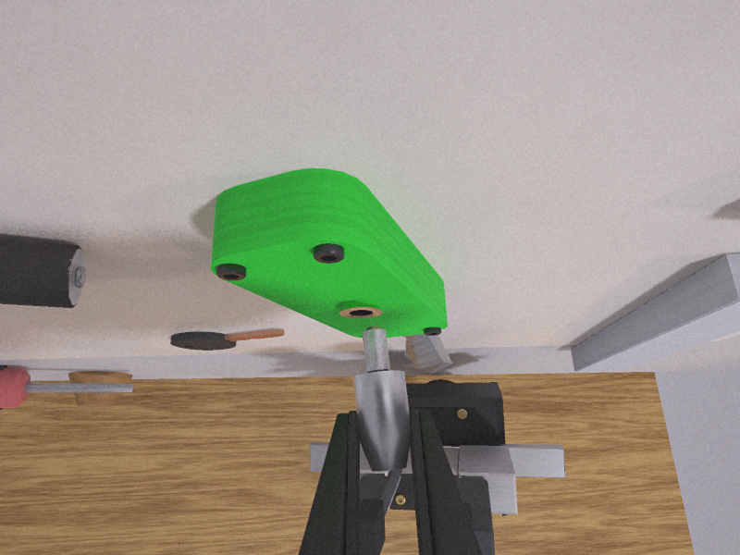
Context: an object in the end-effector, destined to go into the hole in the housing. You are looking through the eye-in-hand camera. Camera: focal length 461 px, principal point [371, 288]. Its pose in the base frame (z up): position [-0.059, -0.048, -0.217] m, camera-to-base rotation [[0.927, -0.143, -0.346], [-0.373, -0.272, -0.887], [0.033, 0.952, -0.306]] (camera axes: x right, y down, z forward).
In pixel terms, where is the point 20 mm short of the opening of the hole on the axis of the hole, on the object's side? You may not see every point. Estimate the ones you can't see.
[363, 398]
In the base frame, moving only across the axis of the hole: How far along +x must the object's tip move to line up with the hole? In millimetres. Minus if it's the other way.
-2.9
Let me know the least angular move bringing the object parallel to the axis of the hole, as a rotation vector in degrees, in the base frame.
[-1, -4, 0]
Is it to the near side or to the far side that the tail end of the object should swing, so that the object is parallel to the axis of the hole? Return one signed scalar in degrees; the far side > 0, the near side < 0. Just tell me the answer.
0
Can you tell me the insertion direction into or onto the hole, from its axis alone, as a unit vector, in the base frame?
[0.00, 0.00, -1.00]
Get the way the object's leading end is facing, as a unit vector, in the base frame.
[-0.07, 0.02, -1.00]
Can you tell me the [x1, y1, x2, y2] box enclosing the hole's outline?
[349, 309, 373, 315]
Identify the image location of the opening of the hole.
[361, 312]
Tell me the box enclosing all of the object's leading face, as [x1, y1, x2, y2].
[365, 326, 382, 330]
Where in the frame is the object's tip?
[373, 328]
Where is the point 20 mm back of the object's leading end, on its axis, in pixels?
[383, 415]
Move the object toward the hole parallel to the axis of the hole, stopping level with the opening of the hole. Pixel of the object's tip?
[373, 311]
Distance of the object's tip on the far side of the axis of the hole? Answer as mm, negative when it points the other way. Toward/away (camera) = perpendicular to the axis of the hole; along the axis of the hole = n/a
-0.5
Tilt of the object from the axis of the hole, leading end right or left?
left
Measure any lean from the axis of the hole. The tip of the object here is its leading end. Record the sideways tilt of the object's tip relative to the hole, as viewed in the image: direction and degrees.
Left, 4°
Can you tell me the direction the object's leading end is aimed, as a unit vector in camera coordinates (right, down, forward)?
[-0.10, -0.95, 0.31]
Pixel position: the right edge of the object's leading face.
[382, 327]
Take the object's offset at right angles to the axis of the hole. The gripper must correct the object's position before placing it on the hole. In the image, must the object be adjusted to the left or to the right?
To the left
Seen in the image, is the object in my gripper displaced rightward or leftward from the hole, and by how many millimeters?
Rightward, 2.9 mm
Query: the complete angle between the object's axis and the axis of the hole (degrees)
4
